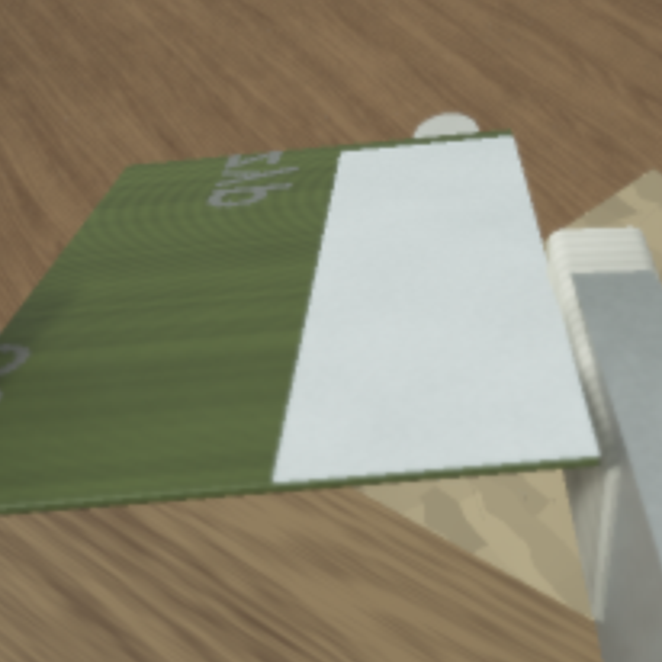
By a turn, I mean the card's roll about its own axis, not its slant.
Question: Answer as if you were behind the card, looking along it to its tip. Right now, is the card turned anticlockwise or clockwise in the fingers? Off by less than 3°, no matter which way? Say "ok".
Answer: anticlockwise
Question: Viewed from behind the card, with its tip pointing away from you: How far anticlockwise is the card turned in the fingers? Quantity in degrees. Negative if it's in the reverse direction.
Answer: 4
